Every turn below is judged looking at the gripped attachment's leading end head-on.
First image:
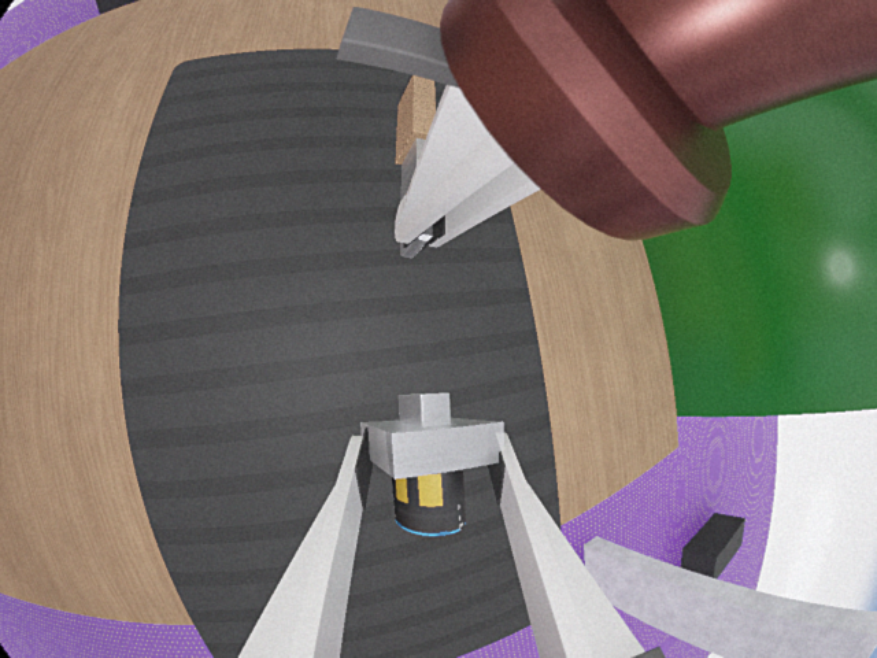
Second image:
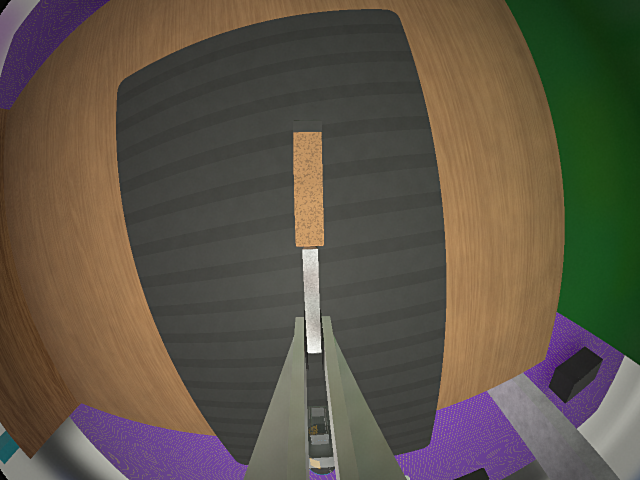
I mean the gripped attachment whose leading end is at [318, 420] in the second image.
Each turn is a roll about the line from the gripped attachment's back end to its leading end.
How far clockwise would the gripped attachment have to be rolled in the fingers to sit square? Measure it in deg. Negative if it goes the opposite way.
22

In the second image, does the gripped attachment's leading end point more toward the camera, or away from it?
Toward
